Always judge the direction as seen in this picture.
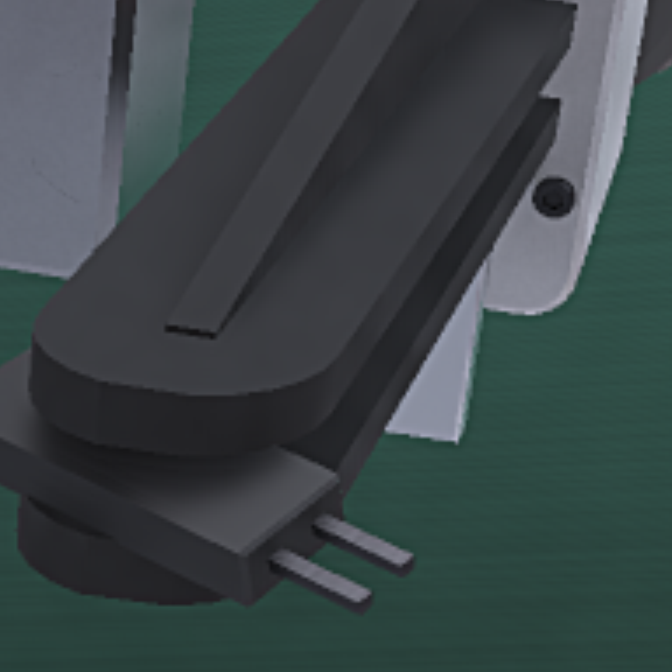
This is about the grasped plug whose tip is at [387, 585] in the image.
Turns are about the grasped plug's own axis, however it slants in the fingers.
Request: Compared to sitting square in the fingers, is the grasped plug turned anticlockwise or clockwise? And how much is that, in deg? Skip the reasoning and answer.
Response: 17.9° anticlockwise
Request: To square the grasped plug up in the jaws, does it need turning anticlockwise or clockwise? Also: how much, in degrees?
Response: 17.9° clockwise
